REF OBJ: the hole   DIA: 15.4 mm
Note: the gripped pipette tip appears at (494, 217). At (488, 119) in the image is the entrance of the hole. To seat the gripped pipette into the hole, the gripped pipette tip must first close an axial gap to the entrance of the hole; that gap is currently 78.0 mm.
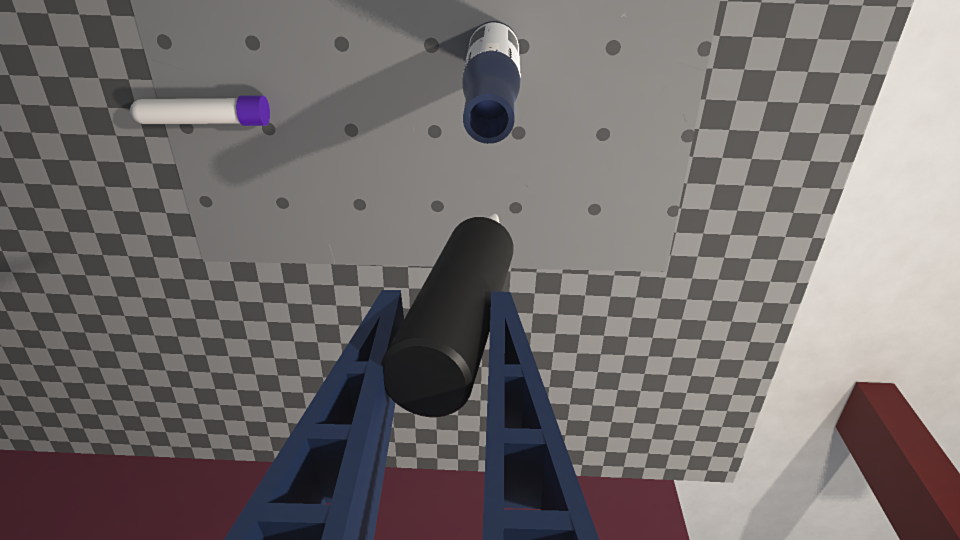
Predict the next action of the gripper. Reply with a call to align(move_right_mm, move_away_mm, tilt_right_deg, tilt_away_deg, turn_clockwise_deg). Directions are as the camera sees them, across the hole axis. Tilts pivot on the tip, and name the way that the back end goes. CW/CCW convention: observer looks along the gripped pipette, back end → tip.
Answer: align(-3.5, -0.8, 8, 7, 0)
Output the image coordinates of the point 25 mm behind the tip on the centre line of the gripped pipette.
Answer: (479, 252)
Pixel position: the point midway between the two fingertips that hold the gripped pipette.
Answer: (447, 314)
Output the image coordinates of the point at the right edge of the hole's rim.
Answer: (508, 120)
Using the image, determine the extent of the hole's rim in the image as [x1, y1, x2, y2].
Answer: [469, 100, 508, 137]
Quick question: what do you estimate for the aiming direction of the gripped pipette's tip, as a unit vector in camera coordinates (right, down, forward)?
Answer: [0.17, -0.43, 0.89]
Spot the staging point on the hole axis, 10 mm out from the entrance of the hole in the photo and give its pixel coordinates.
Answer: (488, 128)
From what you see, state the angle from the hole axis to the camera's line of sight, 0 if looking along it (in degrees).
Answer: 20
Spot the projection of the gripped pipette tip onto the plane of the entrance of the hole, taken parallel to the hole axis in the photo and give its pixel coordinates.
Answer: (497, 121)
